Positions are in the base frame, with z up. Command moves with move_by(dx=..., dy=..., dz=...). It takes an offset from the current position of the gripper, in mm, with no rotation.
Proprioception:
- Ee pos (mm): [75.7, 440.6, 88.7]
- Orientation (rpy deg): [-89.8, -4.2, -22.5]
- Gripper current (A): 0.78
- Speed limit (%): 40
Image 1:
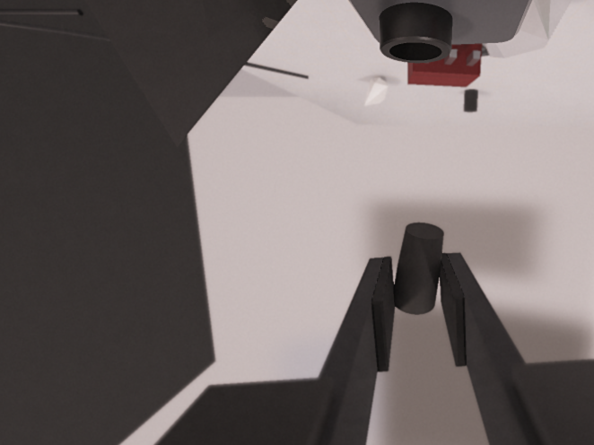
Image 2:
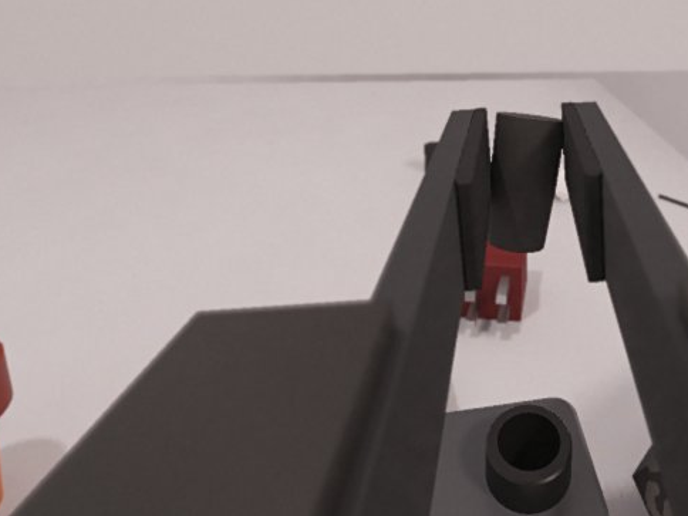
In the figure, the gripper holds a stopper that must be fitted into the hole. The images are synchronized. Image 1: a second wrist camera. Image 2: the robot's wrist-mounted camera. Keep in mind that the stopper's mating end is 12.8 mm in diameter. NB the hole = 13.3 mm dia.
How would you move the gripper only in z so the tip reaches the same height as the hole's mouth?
move_by(dx=0.0, dy=0.0, dz=-45.7)

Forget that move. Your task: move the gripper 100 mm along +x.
move_by(dx=100.0, dy=0.0, dz=0.0)
